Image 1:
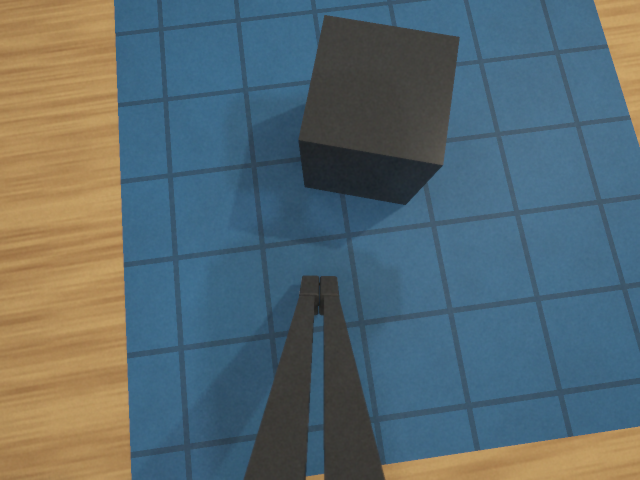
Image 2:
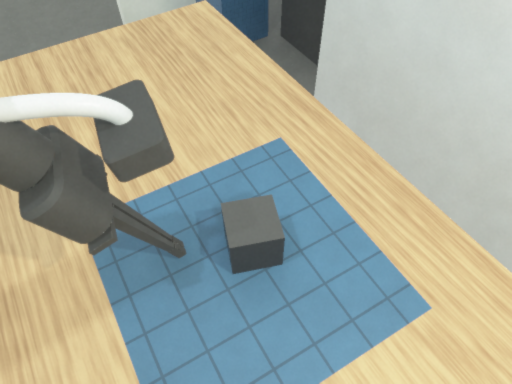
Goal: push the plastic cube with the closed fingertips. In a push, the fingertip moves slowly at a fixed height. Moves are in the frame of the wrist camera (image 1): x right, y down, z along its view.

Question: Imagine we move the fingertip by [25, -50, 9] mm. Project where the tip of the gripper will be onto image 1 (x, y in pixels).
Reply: [371, 179]

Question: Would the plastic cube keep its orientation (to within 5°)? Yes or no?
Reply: No
